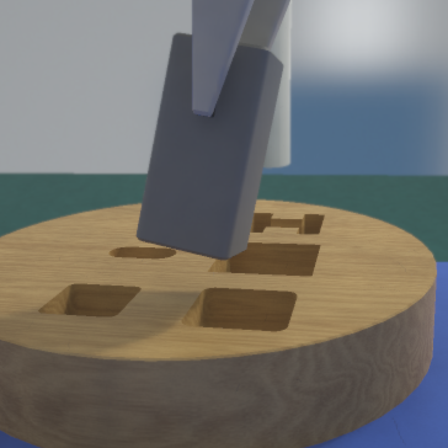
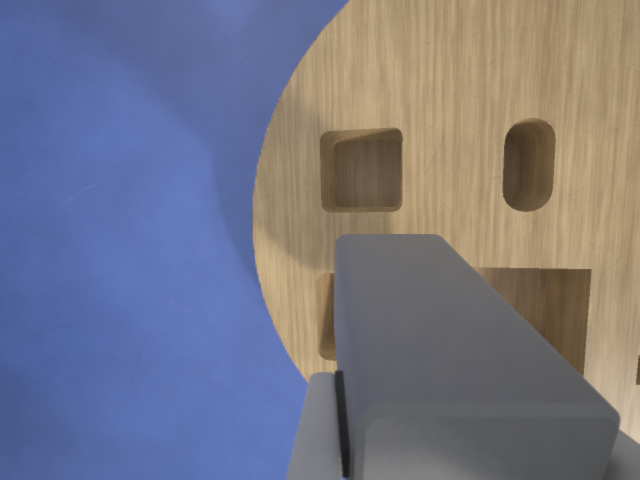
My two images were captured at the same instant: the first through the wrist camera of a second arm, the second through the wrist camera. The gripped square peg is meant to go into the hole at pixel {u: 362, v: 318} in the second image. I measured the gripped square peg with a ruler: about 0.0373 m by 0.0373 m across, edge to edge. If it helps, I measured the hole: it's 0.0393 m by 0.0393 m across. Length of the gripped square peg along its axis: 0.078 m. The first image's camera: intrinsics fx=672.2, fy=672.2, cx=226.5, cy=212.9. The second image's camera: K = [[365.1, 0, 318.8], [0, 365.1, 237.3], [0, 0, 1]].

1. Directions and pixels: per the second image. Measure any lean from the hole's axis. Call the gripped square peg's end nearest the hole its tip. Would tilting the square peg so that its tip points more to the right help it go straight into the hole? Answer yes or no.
yes

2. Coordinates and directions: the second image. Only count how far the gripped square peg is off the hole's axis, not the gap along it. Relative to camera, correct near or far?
Far

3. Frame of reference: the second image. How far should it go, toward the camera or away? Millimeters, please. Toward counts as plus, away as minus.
-23 mm

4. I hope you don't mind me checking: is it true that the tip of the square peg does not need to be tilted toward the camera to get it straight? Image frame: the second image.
Yes

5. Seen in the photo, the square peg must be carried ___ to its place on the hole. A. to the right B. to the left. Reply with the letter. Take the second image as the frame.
B

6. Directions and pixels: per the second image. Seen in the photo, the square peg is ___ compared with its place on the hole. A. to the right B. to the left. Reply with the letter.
A

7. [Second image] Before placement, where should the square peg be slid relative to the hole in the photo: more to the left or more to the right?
It should be slid more to the left.

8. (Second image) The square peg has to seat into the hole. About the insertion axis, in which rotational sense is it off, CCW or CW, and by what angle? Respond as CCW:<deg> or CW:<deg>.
CW:2

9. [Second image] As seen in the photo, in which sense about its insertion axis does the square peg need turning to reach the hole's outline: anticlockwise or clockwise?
anticlockwise

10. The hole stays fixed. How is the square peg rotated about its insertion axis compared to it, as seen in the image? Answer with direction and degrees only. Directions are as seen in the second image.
clockwise 2 degrees
